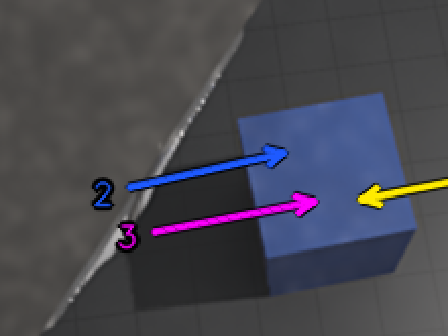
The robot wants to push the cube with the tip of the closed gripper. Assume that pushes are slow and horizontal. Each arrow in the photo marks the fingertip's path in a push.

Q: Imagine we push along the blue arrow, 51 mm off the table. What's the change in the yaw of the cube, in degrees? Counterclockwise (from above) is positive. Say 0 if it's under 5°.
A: -26
